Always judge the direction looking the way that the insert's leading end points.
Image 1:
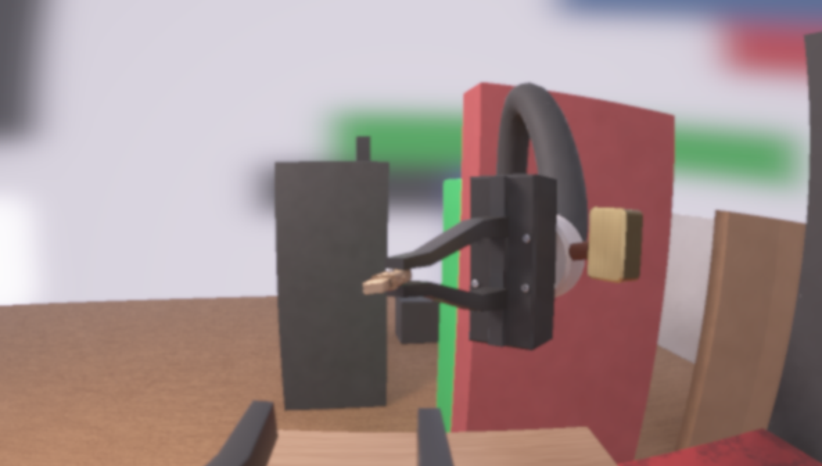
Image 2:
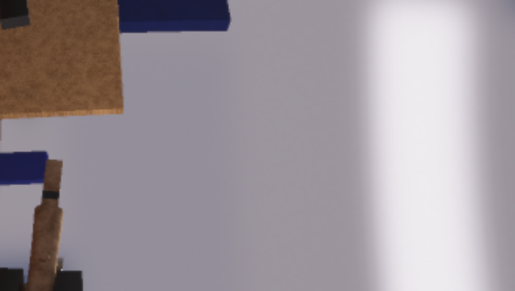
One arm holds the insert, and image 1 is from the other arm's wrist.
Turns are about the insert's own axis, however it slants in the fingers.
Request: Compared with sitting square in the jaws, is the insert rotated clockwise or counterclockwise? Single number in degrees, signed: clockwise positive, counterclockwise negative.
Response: 7
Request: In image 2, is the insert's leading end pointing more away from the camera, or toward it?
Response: Away
